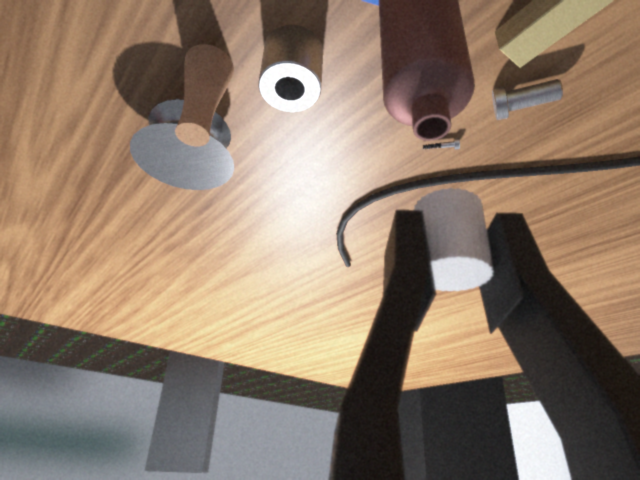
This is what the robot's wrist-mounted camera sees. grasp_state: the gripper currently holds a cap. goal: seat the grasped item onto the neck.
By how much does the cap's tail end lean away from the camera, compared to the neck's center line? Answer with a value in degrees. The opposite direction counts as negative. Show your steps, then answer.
Leading end at (447, 209)
20 mm back along its center line: (452, 265)
If it were straight, that would be at (454, 266)
The difference has a component of 1.6 px closer to the camera
At about 1.5 px/mm, that's 1.6 / 1.5 = 1.1 mm
Its tail end leans asin(1.1 / 20) = 3° that way, so its leading end points farther from the camera
So: -3
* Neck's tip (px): (432, 128)
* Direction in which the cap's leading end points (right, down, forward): [0.08, -0.84, 0.53]
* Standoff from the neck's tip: 33.9 mm
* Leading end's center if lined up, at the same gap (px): (441, 208)
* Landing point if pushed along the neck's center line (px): (436, 128)
